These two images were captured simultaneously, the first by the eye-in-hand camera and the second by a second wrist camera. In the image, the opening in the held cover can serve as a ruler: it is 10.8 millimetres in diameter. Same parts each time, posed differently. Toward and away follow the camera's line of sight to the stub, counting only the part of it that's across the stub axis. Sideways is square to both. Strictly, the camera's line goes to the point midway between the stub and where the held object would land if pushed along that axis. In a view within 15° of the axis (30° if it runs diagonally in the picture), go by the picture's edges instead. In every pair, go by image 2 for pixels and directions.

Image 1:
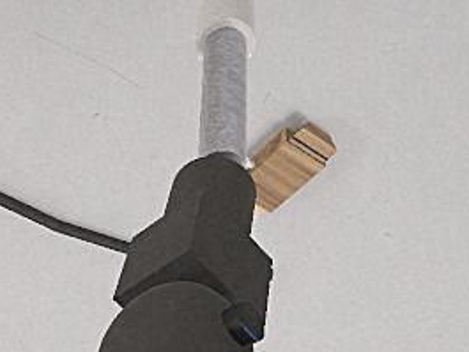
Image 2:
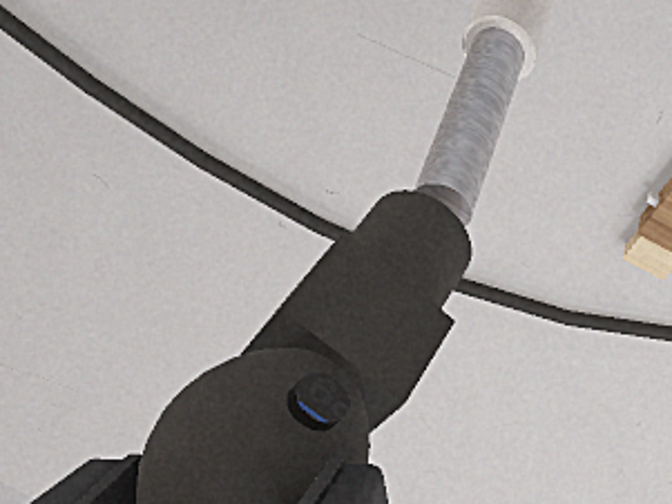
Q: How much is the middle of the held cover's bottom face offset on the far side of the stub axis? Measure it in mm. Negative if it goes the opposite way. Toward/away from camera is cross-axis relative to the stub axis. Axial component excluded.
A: 0.9

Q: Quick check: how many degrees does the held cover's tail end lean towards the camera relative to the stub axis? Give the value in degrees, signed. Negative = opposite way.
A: 5

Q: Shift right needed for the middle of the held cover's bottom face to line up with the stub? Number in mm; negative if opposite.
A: 1.3

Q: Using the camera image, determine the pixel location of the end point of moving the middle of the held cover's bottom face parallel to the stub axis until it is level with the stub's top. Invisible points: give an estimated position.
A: [432, 208]

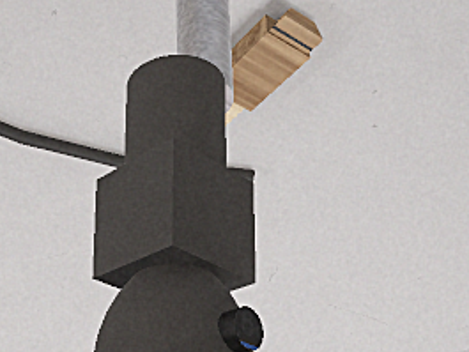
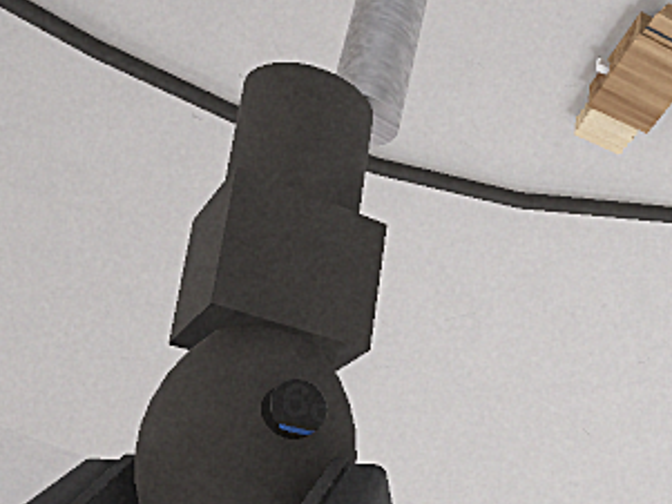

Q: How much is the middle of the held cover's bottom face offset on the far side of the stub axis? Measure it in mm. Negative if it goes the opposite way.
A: -1.6

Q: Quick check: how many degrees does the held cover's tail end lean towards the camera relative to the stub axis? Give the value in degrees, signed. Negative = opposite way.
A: -8

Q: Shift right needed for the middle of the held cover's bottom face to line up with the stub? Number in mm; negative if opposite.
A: 7.3

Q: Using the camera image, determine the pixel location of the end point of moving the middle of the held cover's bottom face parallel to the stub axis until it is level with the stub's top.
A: [312, 94]
